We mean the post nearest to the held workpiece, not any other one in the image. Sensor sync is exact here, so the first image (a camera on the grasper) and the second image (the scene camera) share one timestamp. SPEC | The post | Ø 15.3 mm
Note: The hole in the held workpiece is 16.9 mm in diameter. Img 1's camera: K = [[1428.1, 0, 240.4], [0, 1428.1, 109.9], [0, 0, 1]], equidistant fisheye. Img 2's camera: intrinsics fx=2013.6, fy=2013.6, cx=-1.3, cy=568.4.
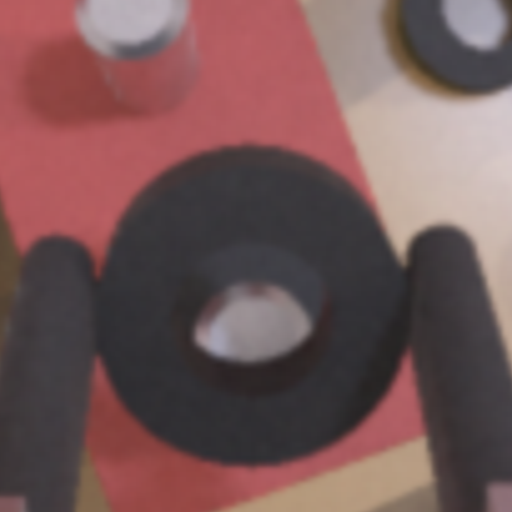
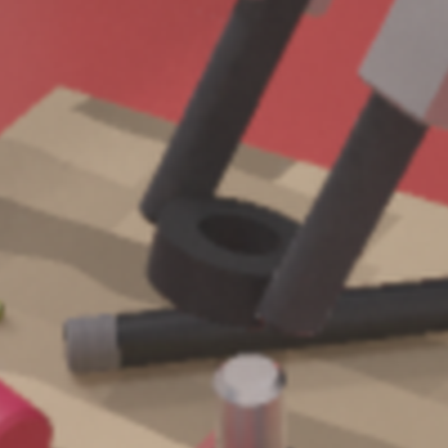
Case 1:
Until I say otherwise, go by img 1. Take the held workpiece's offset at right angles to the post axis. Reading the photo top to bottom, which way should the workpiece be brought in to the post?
Toward the bottom
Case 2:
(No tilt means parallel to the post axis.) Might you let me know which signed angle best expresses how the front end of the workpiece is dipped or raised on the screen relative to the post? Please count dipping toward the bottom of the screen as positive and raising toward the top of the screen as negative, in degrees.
-19°
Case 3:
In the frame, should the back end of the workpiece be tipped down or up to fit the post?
up
